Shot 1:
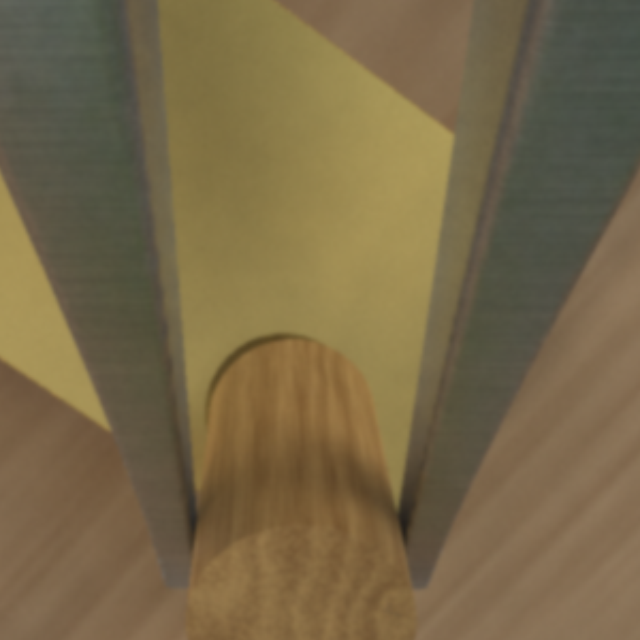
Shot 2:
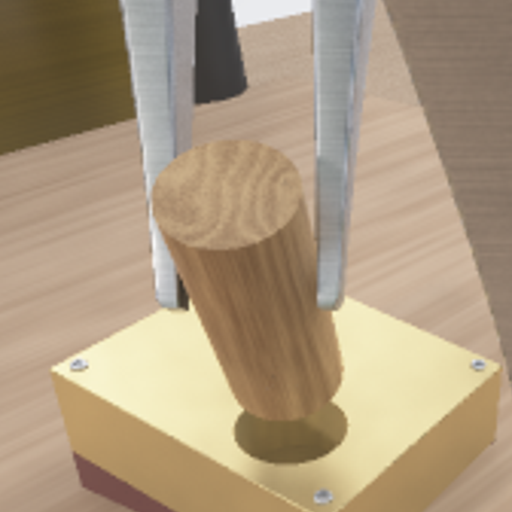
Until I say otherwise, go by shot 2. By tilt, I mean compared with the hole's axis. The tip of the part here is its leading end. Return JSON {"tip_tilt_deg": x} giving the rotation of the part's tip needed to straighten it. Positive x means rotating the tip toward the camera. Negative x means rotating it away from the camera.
{"tip_tilt_deg": 20}

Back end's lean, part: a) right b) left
b

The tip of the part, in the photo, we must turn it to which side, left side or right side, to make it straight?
left
